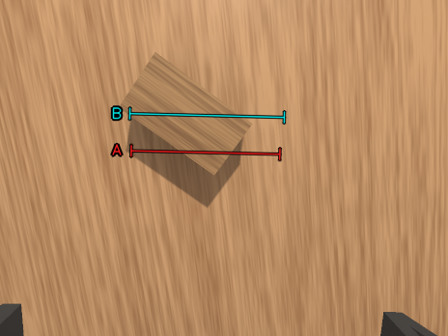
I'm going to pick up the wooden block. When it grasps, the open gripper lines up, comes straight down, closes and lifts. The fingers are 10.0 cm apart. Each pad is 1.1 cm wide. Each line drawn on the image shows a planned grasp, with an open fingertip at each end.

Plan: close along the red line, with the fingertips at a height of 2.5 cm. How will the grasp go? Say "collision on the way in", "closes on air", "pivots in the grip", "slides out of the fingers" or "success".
slides out of the fingers
